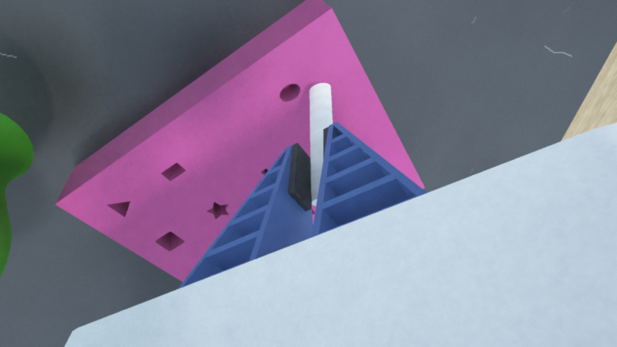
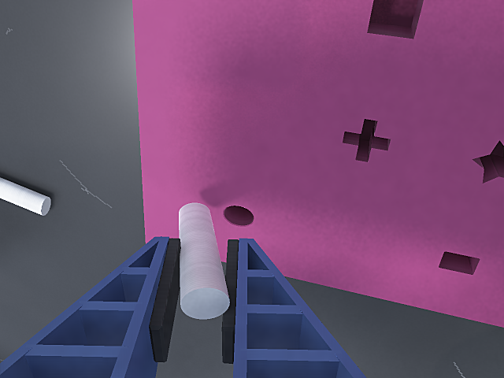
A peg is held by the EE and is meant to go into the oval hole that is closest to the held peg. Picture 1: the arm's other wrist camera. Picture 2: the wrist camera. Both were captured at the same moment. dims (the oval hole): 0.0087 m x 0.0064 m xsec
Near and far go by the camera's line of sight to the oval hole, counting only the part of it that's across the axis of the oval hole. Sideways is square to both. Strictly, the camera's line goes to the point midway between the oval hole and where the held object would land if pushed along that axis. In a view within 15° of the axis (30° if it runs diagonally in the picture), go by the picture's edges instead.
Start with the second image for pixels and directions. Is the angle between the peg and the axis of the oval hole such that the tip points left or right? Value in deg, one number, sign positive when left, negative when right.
+14
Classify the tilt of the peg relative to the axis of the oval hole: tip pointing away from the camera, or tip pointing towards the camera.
away
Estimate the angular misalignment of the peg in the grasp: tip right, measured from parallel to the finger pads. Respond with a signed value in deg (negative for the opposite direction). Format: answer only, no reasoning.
-9
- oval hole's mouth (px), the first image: [290, 93]
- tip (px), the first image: [320, 89]
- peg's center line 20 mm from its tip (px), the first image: [321, 133]
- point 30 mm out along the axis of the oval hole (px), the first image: [306, 130]
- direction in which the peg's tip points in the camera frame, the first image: [-0.01, -0.88, 0.48]
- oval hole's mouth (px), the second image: [238, 216]
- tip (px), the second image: [194, 213]
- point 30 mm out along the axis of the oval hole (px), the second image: [201, 288]
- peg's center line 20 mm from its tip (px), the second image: [198, 243]
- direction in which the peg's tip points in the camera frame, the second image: [-0.15, -0.28, 0.95]
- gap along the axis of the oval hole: 6.6 mm
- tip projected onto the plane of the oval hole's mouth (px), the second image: [202, 201]
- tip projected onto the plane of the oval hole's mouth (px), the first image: [315, 82]
